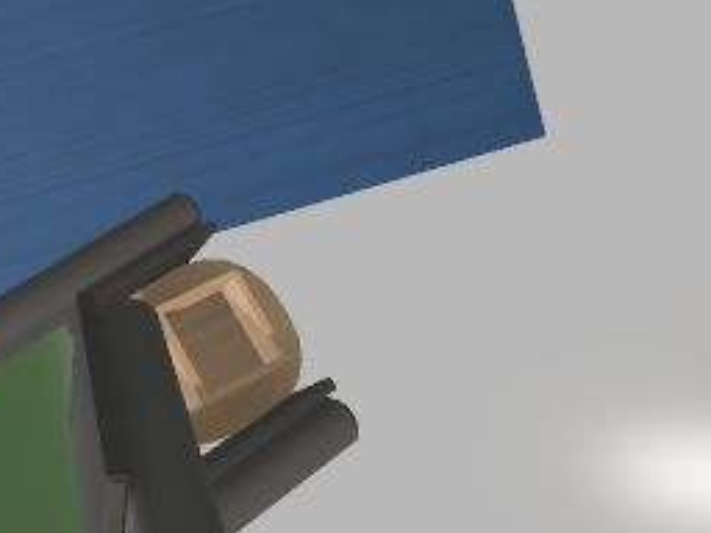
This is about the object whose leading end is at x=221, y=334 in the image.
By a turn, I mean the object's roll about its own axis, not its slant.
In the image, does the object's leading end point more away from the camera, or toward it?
Toward
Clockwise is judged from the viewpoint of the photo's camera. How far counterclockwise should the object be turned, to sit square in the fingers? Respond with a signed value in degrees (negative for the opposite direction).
+6
